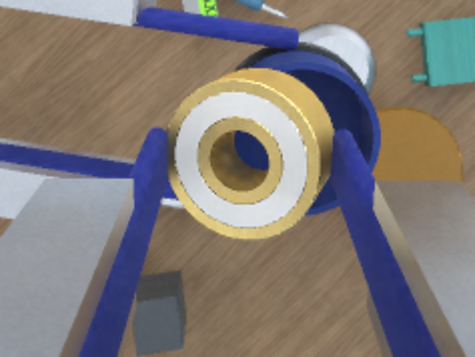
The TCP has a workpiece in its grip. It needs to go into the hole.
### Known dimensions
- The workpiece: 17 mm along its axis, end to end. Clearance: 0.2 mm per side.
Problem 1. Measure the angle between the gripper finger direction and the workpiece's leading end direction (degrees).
20°

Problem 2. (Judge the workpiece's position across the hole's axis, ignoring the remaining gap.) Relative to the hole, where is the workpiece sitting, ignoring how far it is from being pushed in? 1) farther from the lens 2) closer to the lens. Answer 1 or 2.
2

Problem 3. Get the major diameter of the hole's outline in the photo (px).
146 px

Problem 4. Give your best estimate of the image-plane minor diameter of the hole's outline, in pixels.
139 px

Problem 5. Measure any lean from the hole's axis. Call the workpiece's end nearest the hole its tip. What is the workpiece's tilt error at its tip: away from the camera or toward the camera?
The tip is off by 6° away from the camera.

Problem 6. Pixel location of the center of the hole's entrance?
(301, 141)

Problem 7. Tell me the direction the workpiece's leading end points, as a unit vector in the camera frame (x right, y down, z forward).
[0.30, -0.17, 0.94]

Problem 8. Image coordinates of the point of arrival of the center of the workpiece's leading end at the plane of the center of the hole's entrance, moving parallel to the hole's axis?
(260, 134)

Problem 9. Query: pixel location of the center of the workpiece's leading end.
(261, 142)

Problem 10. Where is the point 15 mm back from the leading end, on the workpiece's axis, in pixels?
(241, 158)

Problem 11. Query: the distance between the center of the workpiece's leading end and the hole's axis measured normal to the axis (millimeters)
11.2 mm
